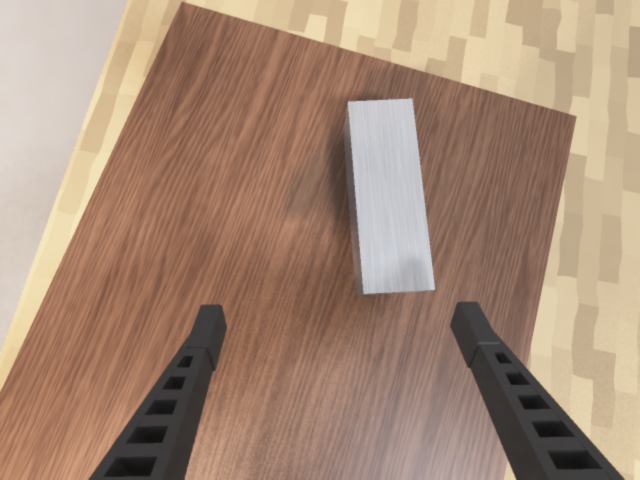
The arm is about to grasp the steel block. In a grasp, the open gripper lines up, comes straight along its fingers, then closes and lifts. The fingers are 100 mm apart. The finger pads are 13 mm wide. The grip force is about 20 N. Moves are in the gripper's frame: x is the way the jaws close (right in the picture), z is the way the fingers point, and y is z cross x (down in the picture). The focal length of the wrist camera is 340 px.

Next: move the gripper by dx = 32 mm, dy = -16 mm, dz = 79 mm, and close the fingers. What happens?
It's held firmly, and lifts cleanly.

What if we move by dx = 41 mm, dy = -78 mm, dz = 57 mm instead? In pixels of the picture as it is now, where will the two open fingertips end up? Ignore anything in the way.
(316, 98) and (537, 97)

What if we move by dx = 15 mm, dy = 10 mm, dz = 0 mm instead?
(261, 331) and (480, 328)
